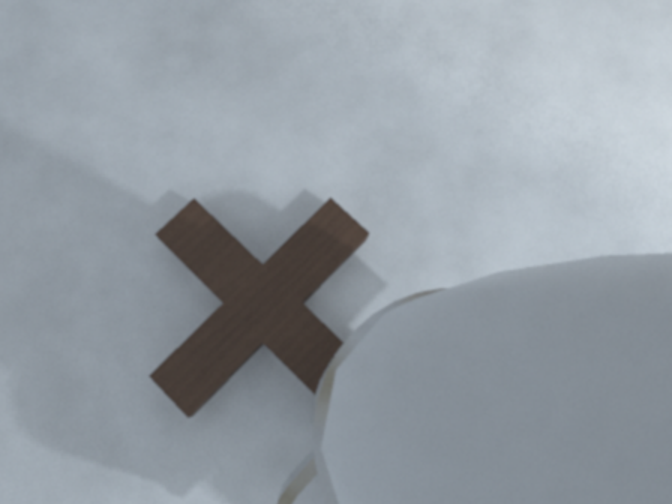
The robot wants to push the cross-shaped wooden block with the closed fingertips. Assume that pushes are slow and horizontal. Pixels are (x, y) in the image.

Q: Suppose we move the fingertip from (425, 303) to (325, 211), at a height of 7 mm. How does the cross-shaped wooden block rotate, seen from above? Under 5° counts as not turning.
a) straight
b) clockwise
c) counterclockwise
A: c
